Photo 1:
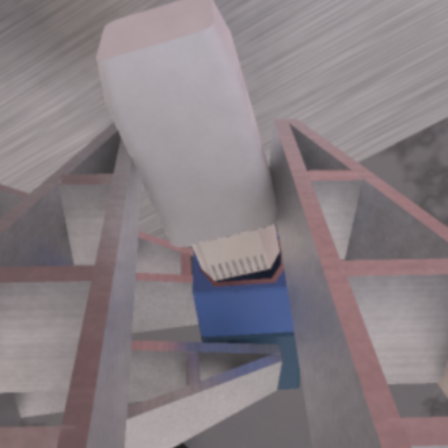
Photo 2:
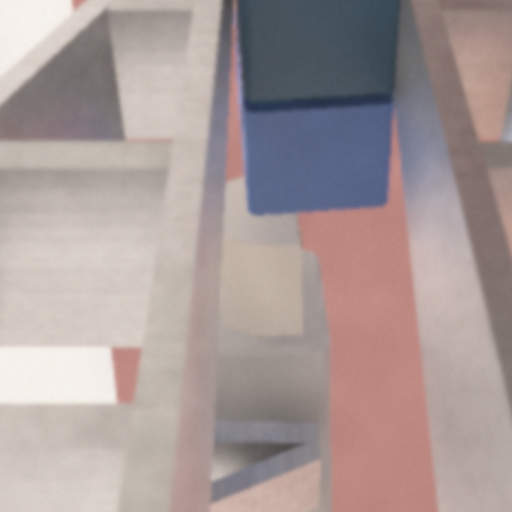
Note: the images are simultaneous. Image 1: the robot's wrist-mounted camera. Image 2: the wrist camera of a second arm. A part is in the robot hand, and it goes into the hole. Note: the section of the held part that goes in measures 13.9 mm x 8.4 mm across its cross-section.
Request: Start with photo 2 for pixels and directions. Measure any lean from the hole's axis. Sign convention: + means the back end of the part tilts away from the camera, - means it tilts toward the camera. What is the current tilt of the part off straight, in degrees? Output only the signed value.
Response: -10
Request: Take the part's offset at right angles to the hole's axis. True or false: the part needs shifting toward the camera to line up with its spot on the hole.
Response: False
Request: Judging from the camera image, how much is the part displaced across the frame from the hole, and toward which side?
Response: 5.4 mm toward the left
